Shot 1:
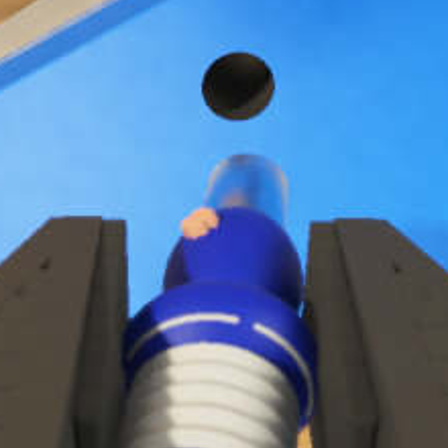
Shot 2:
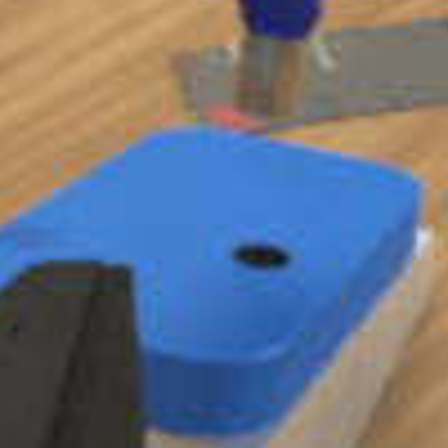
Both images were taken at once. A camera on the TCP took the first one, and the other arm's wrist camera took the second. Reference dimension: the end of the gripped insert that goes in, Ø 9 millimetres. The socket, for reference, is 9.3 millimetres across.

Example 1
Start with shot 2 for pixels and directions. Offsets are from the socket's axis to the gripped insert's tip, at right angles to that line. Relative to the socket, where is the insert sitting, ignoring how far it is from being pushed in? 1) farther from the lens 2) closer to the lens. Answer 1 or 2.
1
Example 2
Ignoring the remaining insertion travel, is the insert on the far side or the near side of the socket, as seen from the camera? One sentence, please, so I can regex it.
It is on the far side.
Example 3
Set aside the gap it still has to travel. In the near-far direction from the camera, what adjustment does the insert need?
Move it nearer the camera.
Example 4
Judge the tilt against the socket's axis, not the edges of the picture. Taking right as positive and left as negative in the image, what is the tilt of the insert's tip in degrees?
-5°
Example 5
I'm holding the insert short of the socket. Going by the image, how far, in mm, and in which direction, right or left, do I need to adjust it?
1.9 mm, right
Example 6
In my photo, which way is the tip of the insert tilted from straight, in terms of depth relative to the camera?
Toward the camera
